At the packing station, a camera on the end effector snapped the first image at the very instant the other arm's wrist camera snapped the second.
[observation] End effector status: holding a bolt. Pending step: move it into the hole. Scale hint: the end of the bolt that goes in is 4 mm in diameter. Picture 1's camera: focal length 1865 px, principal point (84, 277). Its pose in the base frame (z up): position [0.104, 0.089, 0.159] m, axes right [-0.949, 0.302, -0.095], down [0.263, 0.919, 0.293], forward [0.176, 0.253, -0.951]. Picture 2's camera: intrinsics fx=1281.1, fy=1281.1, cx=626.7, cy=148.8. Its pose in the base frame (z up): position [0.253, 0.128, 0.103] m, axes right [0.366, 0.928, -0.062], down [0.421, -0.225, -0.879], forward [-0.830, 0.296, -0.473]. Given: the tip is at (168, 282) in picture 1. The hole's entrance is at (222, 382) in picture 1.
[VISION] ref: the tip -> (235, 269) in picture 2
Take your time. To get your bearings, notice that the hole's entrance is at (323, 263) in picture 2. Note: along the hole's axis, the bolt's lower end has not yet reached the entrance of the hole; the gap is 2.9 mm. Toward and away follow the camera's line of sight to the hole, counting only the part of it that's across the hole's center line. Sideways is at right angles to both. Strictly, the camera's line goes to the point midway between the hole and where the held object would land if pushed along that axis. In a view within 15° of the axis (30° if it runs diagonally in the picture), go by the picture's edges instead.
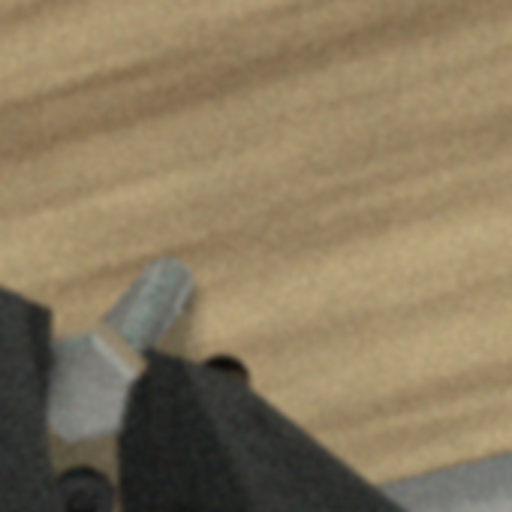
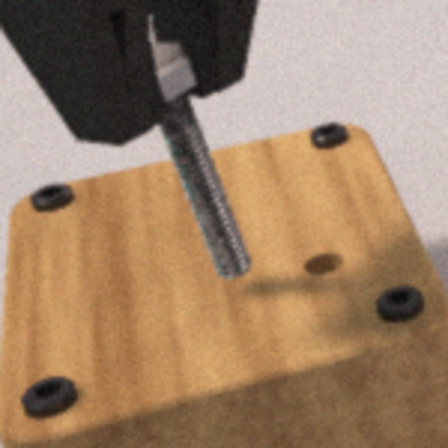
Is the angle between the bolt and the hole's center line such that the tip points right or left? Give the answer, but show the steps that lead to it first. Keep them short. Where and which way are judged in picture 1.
Tip at (168, 282)
20 mm back along its center line: (110, 354)
If it were straight, that would be at (152, 374)
The difference has a component of 44.1 px left
At about 15.56 px/mm, that's 44.1 / 15.56 = 2.8 mm
Its rear end leans asin(2.8 / 20) = 8° that way, so its tip points right
Final answer: right
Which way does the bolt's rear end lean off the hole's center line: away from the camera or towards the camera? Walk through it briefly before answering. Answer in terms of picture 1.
Tip at (168, 282)
20 mm back along its center line: (110, 354)
If it were straight, that would be at (152, 374)
The difference has a component of 13.4 px towards the camera
At about 14.63 px/mm, that's 13.4 / 14.63 = 0.9 mm
Its rear end leans asin(0.9 / 20) = 3° that way, so its tip points away from the camera
Final answer: towards
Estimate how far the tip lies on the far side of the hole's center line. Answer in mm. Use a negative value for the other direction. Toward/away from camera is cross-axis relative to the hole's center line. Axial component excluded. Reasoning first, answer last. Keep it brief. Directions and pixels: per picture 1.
Picture 1: tip at (168, 282), hole at (222, 382)
Picture 2: tip at (235, 269), hole at (323, 263)
Let g be the gap along the axis, d the offset away from picture 1's camera, and s the offset to the right in picture 1
s ≈ -4.9 mm
In picture 1 it looks -7.1 mm out along the axis: 0.35 g + 0.94 d + 0.05 s = -7.1
In picture 2 it looks 1.5 mm out along the axis: 0.85 g - 0.17 d + 0.49 s = 1.5
Solving: g = 2.9 mm, d = -8.4 mm
Final answer: -8.4
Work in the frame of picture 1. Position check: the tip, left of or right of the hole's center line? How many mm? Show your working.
Tip at (168, 282), hole at (222, 382)
Gap along the axis ≈ 2.9 mm
Pushed straight in, it lands at (170, 270)
Its miss has a component of 64.5 px left
Scale that way ≈ 13.1 px/mm
Offset = 64.5 / 13.1 = 4.9 mm
Final answer: left, 4.9 mm
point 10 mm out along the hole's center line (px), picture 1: (218, 430)
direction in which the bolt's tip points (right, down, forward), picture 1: [0.23, -0.23, 0.95]
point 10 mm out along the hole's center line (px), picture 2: (308, 189)
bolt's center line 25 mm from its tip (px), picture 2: (163, 84)
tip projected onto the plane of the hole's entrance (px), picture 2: (240, 290)
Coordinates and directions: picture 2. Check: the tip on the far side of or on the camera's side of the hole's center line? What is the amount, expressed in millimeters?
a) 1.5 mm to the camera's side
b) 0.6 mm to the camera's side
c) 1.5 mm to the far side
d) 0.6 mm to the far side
a
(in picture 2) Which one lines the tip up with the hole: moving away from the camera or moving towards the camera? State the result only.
away
